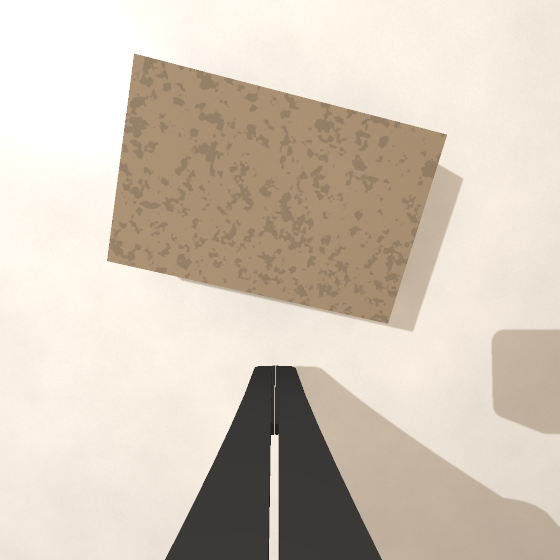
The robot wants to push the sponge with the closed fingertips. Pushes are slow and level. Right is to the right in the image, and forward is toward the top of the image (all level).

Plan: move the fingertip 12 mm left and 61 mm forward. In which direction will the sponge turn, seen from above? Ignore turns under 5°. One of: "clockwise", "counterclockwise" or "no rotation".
clockwise

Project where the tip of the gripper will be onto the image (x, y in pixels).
[241, 216]

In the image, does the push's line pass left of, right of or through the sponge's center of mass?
Left of it

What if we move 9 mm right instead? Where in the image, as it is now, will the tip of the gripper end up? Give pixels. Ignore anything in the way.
[298, 370]

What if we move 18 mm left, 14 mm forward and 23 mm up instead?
[220, 363]

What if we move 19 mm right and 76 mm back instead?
[317, 527]

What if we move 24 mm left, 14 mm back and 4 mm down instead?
[217, 396]

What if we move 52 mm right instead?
[403, 370]
